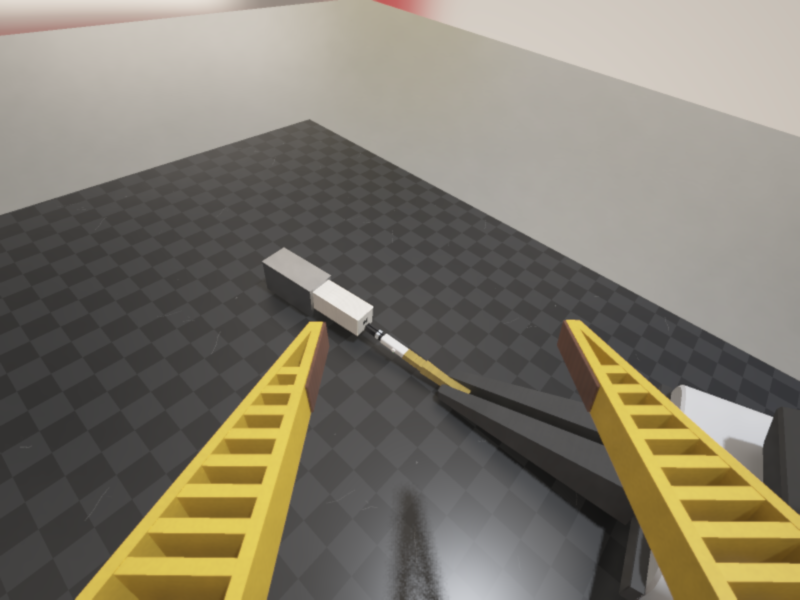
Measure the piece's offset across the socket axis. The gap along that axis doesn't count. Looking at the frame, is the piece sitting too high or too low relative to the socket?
Too low
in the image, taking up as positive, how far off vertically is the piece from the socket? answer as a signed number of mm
-2.2 mm
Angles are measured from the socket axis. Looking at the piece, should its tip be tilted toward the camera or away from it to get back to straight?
away
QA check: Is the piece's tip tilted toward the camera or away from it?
The tip is tilted 5.0° toward the camera.
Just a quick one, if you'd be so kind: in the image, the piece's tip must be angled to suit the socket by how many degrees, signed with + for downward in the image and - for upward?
+3.1°
